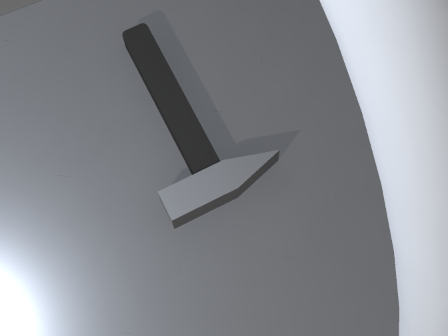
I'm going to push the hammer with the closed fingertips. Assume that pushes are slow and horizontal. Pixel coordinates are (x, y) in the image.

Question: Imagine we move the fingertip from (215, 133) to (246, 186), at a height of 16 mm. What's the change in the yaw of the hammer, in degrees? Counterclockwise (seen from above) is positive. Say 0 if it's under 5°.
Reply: -33
